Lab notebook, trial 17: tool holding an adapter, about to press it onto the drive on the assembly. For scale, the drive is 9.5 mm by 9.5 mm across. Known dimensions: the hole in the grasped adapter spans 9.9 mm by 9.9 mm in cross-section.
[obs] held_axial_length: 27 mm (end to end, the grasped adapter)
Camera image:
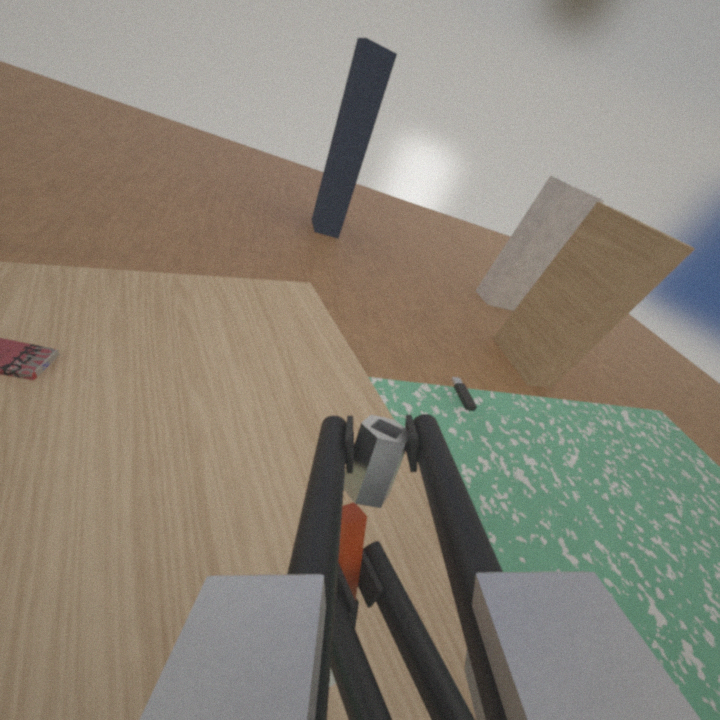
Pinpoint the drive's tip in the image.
(350,512)
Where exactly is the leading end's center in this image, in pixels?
(365,490)
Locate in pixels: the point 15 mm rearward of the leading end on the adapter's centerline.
(377,456)
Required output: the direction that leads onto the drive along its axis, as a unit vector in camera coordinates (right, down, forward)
[-0.11, 0.97, 0.23]
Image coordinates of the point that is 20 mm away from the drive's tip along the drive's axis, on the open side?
(356,465)
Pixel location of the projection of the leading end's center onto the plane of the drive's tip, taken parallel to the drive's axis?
(362,510)
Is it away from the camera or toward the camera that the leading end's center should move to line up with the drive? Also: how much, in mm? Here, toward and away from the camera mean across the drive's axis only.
Toward, 2.0 mm
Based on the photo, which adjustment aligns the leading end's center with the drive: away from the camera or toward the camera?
Toward
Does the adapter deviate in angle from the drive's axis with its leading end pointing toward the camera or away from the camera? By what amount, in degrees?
Away, 1.6°
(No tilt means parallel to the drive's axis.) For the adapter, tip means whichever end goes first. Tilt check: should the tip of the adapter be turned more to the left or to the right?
right
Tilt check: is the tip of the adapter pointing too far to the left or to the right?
left
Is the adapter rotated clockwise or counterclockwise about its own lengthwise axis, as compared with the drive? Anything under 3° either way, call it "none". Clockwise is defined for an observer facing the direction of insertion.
Counterclockwise
